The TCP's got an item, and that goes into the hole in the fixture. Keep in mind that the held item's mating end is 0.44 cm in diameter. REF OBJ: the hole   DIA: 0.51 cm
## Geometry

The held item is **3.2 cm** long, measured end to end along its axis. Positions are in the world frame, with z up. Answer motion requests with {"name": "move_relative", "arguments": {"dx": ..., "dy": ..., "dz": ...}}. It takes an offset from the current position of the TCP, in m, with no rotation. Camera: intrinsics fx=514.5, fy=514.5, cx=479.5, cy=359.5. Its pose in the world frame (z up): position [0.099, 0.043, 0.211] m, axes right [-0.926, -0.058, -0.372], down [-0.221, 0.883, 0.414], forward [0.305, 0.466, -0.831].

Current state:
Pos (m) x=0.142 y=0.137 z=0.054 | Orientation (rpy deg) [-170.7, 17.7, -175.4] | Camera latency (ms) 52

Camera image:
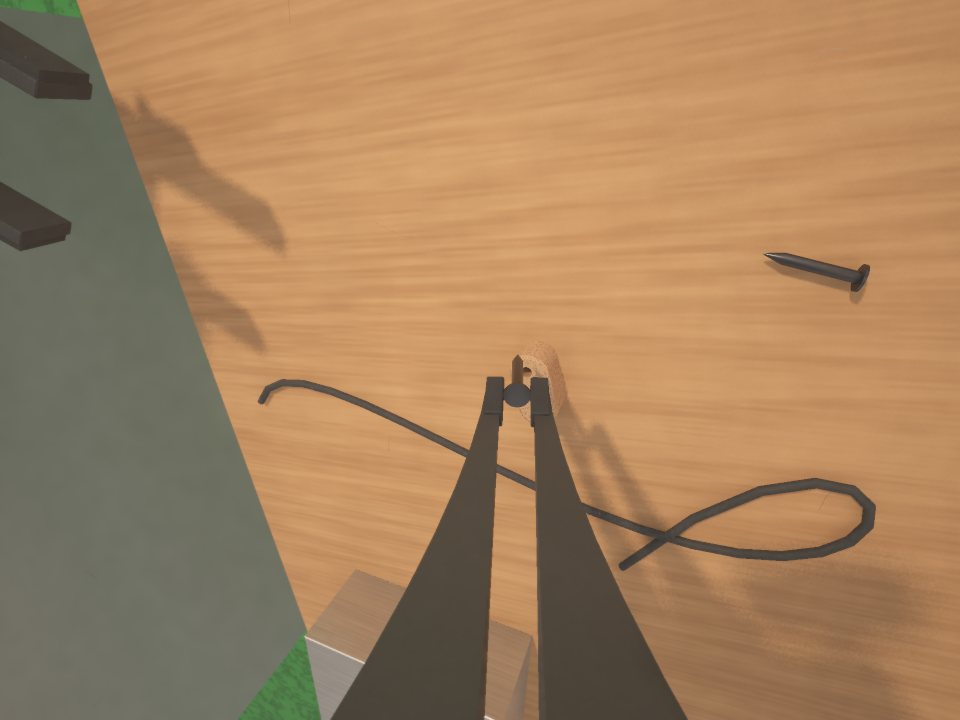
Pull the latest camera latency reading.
52 ms

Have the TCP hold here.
{"name": "move_relative", "arguments": {"dx": 0.000, "dy": 0.000, "dz": 0.000}}
